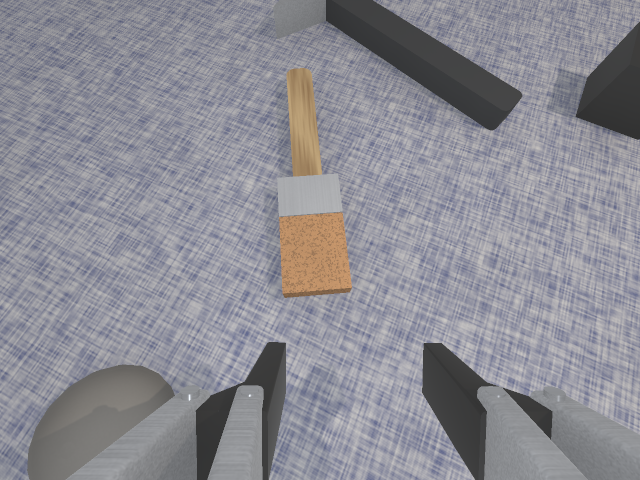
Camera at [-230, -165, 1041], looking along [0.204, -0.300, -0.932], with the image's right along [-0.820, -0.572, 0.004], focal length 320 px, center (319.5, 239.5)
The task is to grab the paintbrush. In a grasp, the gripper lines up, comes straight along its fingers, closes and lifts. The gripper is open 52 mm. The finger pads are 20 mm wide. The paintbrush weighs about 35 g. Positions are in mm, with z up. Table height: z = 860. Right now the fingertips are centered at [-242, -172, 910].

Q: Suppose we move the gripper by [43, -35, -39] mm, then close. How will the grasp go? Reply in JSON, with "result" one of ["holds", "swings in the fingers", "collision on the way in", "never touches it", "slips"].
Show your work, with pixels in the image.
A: Open fingertips: [268, 263] and [362, 263]
Their height above the table: 11 mm
Way in: clear.
The fingers overlap it by 6 mm from their tips.
Width at the pads: 38 mm
Once gripped, the pads press on it about 10° from head-on.
Weight: about 35 g
Center of mass: [308, 184]
The pads can hold that.
Answer: {"result": "holds"}

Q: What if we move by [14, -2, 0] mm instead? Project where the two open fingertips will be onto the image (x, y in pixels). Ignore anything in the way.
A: [259, 341] and [392, 341]

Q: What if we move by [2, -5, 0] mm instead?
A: [289, 353] and [423, 354]
